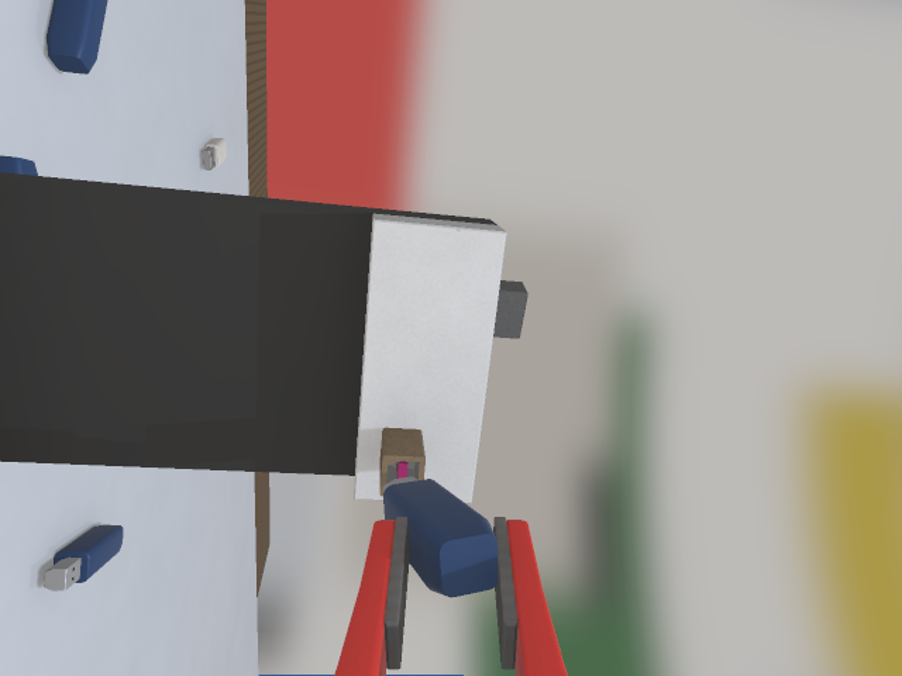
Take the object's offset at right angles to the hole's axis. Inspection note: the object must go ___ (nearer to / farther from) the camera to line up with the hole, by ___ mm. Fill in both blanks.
Nearer to, 2 mm
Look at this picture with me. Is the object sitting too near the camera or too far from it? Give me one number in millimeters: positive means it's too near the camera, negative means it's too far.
-2 mm
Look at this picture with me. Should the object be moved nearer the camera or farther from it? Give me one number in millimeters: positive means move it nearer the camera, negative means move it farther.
+2 mm
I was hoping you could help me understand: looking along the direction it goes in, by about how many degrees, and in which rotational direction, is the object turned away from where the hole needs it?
6° counterclockwise
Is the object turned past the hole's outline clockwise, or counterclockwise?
counterclockwise
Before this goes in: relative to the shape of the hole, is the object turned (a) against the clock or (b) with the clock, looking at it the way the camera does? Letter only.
a
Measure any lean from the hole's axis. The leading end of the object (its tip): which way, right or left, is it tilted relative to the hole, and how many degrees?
Left, 13°
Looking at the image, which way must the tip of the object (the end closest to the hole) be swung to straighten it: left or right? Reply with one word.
right
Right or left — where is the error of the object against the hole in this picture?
Left
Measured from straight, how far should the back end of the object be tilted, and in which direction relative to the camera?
17°, away from the camera
